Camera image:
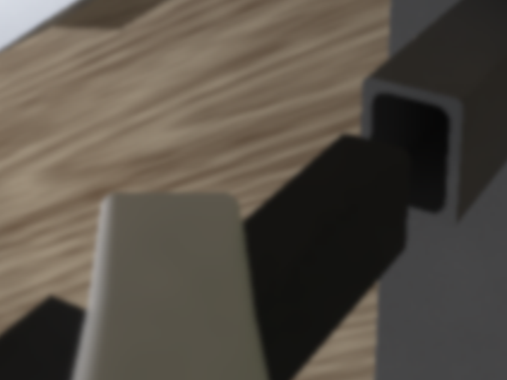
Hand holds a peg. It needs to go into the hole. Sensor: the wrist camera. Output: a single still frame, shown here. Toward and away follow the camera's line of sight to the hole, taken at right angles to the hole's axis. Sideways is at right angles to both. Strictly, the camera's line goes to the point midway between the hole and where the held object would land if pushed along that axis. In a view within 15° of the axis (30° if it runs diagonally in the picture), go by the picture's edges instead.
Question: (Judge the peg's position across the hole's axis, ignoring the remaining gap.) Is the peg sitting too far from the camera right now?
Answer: Yes

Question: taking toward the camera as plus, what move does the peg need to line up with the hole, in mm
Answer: +1.0 mm

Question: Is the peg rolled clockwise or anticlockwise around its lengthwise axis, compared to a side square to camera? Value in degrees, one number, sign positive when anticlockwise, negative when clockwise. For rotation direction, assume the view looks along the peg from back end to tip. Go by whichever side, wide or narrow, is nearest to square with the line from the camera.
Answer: 36
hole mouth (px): x=408, y=152
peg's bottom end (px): x=372, y=191
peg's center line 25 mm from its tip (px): x=267, y=298
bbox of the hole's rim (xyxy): [368, 88, 451, 217]
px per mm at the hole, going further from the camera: 6.9
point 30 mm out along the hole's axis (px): x=293, y=270
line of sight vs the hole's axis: 33°
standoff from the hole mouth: 9.5 mm
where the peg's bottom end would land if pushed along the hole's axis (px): x=404, y=158
